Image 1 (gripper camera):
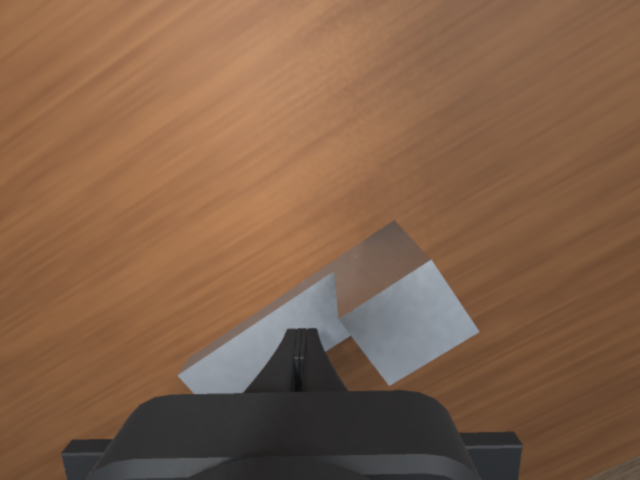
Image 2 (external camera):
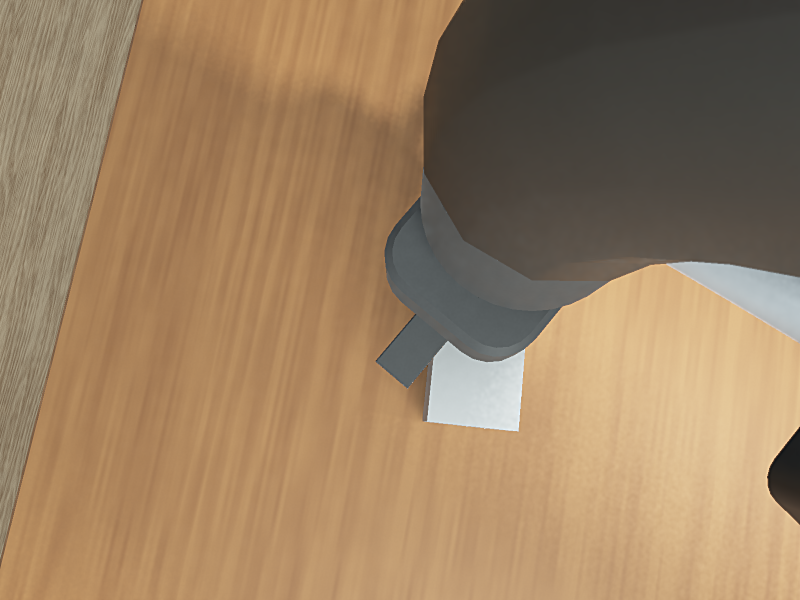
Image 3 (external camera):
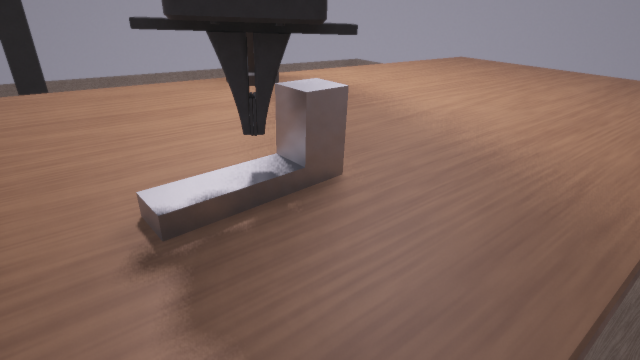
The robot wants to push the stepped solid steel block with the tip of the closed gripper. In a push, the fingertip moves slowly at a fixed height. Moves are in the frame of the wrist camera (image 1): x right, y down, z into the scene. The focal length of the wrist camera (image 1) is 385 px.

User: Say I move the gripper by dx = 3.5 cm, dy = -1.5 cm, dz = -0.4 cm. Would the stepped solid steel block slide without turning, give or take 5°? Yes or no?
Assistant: Yes
